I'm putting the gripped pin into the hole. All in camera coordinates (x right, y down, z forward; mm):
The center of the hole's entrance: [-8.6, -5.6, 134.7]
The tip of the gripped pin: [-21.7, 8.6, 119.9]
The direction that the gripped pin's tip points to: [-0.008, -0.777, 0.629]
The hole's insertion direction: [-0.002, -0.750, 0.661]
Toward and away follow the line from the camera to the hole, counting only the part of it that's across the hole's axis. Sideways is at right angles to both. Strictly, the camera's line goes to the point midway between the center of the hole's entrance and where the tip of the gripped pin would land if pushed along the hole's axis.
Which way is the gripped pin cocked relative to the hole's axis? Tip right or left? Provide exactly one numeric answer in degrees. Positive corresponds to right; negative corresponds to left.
-1
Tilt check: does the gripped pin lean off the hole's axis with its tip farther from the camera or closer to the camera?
closer
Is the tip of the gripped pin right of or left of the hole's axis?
left
